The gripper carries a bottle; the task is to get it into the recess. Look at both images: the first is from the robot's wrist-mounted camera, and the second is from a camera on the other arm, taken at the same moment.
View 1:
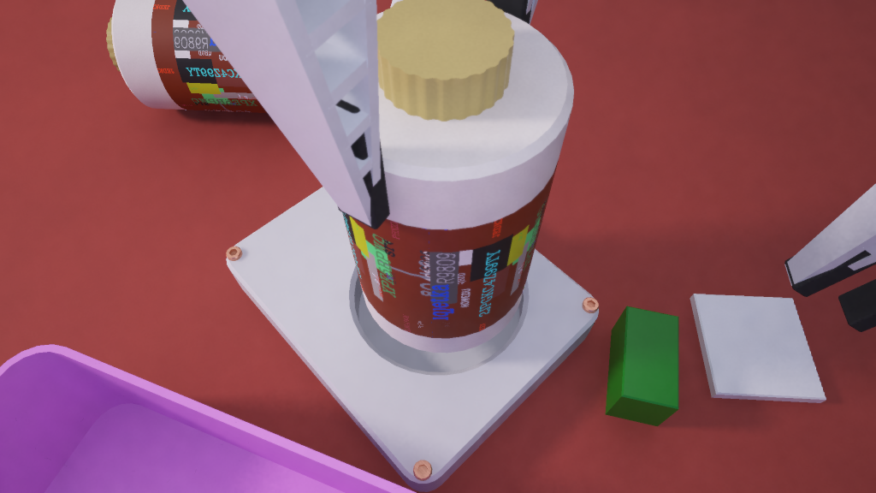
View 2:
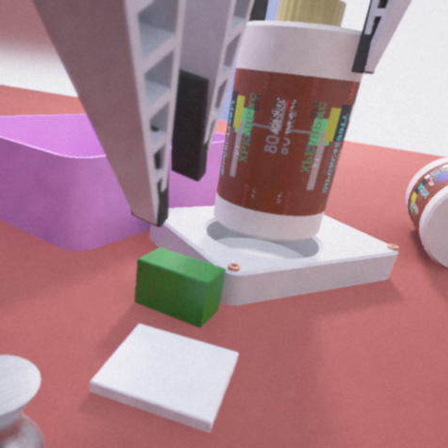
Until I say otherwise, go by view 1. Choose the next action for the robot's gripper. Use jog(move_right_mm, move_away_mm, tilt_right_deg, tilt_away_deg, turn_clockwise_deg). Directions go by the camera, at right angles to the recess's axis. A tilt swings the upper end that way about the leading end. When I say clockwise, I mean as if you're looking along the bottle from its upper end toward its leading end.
jog(-1.6, 0.1, 0, 0, 0)
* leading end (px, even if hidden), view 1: x=442, y=279
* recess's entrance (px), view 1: x=438, y=288
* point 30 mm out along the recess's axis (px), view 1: x=438, y=250
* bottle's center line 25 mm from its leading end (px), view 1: x=442, y=245
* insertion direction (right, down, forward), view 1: [0.00, 0.54, 0.84]
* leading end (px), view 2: x=264, y=222
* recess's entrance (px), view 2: x=262, y=234
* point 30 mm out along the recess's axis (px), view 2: x=272, y=187
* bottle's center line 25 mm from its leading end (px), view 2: x=273, y=182
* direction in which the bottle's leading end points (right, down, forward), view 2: [-0.10, 0.88, 0.47]
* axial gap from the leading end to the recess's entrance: 0.81 cm
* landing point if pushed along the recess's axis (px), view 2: x=262, y=234
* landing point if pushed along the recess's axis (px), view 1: x=442, y=288
